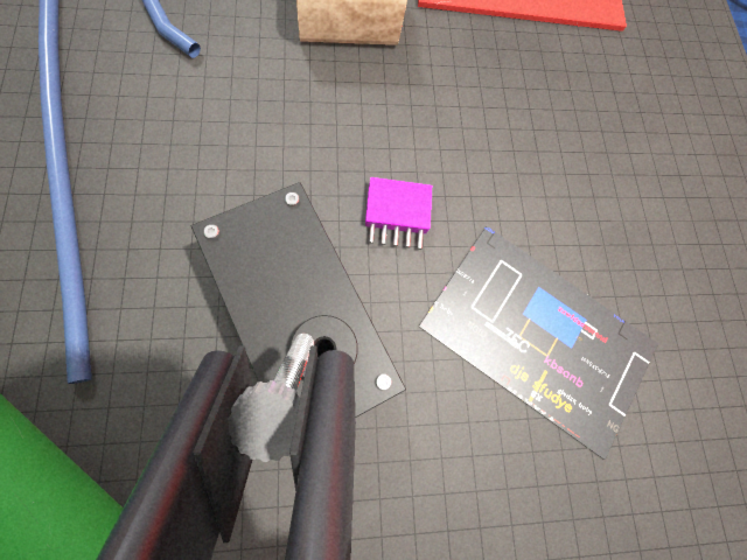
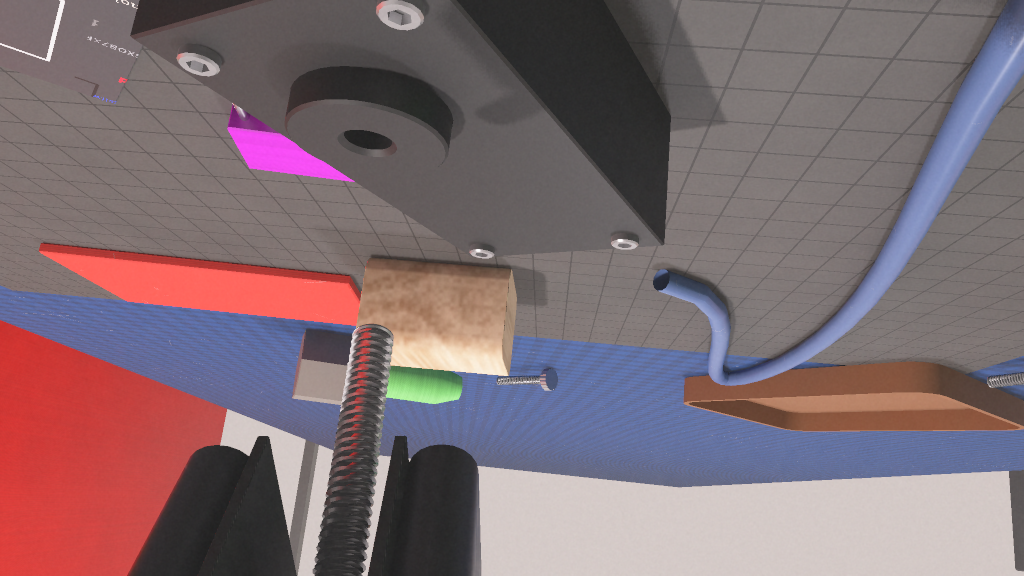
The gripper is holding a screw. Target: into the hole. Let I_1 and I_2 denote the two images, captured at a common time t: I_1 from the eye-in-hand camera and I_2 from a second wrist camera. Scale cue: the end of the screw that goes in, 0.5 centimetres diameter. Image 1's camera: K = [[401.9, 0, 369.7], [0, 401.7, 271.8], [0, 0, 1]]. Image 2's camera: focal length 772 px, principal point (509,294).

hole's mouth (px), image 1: (324,348)
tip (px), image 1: (304,342)
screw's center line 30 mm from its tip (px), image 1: (276,403)
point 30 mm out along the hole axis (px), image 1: (323,336)
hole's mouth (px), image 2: (367,143)
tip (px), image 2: (373,335)
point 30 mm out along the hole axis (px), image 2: (329,374)
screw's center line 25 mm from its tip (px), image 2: (344,536)
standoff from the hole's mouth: 25.0 mm
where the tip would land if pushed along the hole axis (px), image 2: (402,144)
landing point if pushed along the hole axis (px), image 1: (308,351)

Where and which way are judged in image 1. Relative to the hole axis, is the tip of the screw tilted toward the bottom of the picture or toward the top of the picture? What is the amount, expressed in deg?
up, 26°

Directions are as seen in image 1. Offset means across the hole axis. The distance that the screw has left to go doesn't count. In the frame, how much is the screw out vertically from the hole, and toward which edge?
0.8 mm, toward the bottom edge

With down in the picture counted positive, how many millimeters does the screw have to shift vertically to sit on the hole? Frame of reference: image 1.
-0.8 mm

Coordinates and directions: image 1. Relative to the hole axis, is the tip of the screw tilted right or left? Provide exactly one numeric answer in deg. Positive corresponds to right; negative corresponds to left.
+5

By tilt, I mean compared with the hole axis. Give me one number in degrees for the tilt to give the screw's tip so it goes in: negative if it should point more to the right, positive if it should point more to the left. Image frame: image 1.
+5°

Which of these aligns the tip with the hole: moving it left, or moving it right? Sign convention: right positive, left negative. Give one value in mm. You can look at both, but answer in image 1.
+4.6

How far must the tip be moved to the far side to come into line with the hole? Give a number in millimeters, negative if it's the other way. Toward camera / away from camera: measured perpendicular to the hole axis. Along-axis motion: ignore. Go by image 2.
+1.8

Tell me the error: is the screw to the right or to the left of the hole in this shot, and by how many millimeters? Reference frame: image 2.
To the right, 4.4 millimeters

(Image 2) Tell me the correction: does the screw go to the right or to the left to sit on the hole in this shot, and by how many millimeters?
To the left, 4.4 millimeters
